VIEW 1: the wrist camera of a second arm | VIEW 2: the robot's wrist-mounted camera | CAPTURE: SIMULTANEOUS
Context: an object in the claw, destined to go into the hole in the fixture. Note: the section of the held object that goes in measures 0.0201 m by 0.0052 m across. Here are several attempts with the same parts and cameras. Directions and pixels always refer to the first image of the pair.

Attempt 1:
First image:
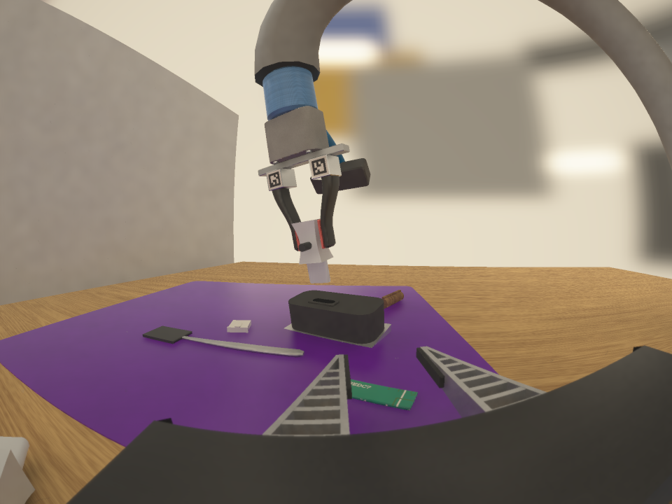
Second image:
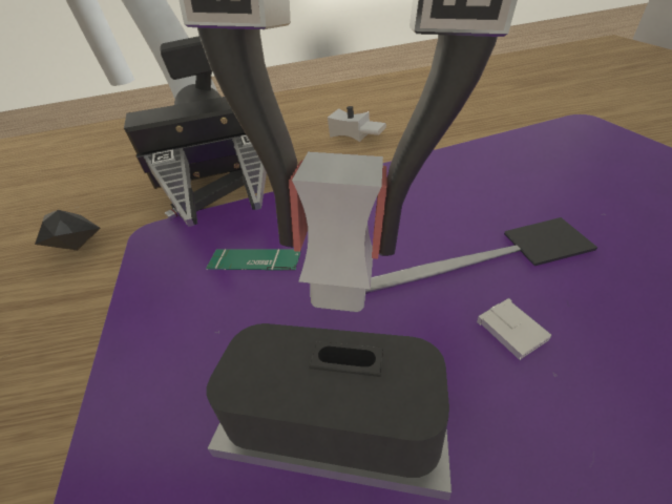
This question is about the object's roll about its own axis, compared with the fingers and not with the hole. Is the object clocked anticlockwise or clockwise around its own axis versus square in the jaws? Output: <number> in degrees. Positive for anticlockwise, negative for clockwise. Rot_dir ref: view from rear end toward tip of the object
0
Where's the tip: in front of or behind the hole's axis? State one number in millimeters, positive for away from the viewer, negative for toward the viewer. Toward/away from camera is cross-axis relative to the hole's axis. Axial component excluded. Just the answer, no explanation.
-7.8
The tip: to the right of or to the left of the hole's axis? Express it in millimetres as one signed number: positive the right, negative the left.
-1.4
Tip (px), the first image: [320, 282]
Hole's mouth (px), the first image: [323, 300]

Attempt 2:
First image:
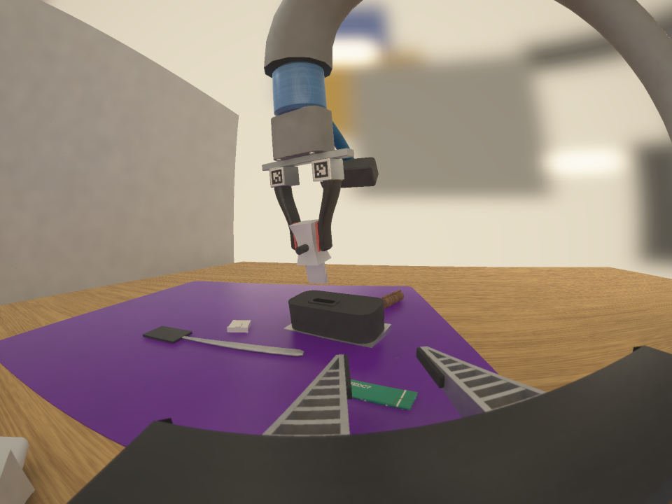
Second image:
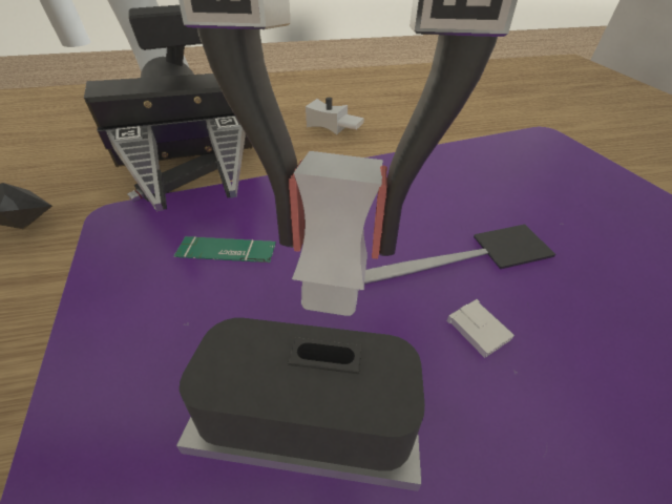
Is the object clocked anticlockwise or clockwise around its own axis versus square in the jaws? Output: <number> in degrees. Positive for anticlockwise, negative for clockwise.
0
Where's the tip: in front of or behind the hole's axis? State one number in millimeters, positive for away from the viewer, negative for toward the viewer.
-4.6
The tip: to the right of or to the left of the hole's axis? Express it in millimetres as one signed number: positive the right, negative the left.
-3.3
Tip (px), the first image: [318, 282]
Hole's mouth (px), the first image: [323, 300]

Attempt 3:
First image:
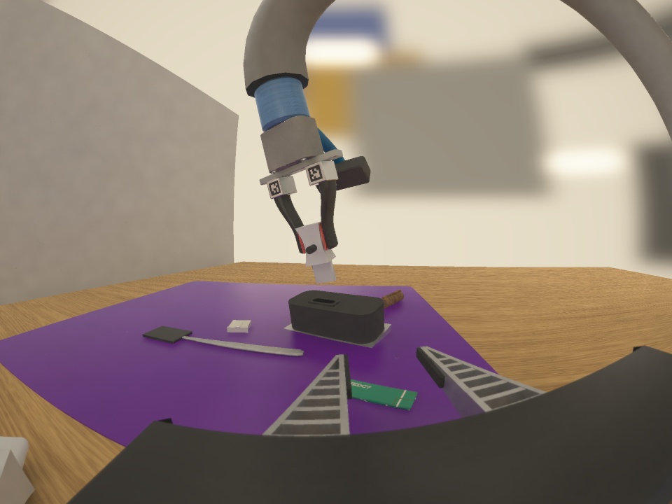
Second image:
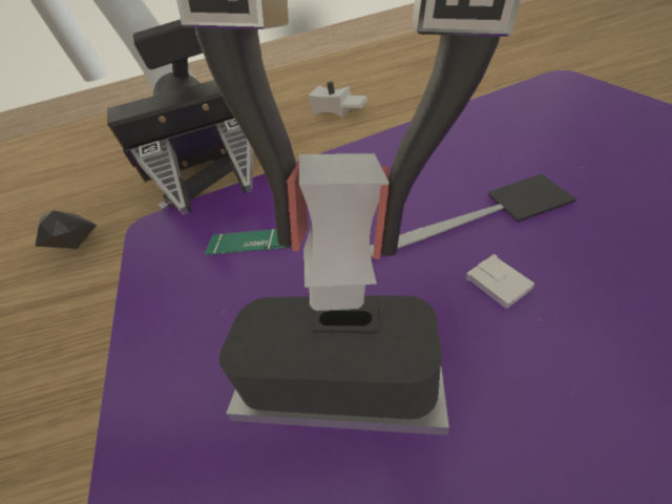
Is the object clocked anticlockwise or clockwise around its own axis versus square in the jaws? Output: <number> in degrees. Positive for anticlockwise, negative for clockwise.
13
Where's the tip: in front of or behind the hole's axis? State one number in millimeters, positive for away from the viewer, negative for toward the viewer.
5.8
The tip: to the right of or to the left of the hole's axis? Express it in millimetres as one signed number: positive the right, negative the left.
4.2
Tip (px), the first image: [326, 281]
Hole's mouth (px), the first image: [323, 300]
